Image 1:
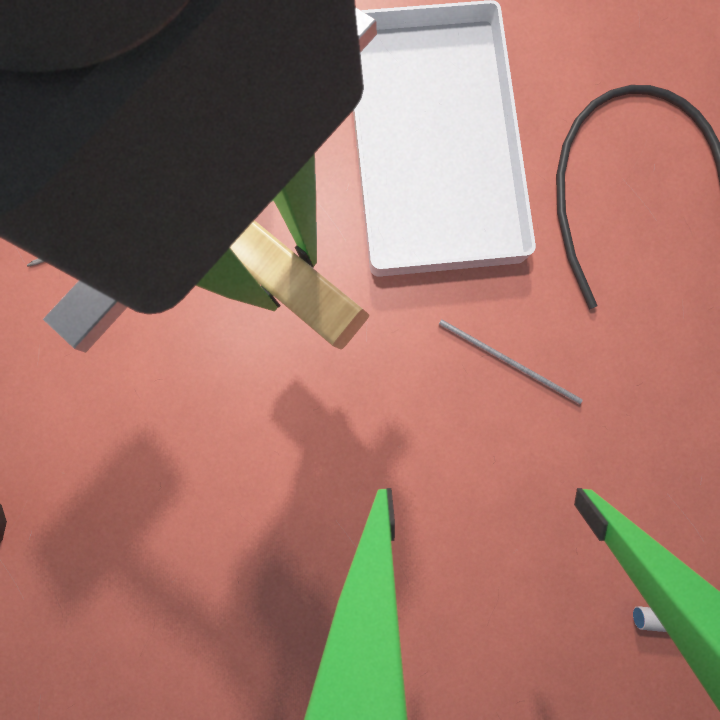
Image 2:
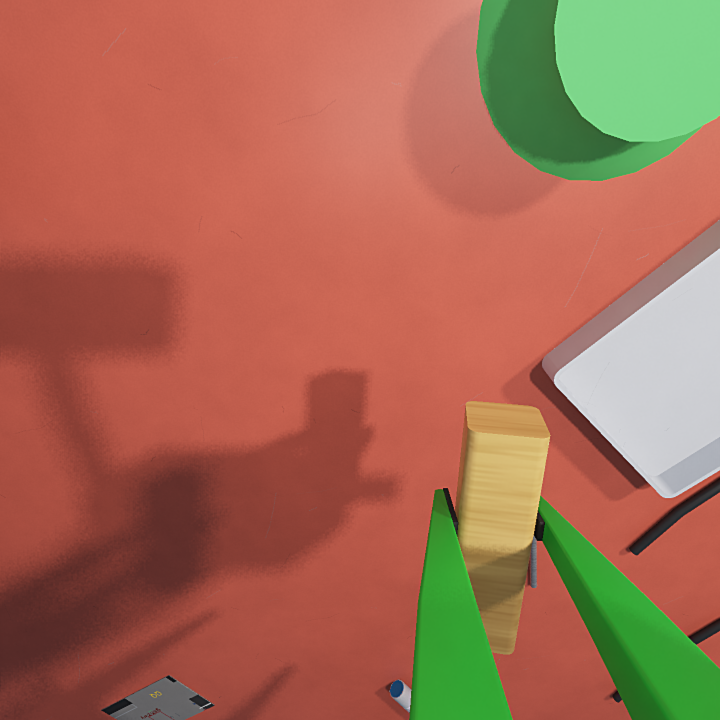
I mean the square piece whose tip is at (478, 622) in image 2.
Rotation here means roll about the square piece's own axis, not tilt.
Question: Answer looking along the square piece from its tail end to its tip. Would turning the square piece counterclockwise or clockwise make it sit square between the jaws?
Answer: Counterclockwise
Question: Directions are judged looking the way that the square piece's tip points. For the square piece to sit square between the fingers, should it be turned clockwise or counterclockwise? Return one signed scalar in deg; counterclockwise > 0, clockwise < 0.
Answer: 10
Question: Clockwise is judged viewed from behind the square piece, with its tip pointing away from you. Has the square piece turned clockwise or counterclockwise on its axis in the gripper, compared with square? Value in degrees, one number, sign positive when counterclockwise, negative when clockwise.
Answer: -10
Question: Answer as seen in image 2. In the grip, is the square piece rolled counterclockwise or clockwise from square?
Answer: Clockwise
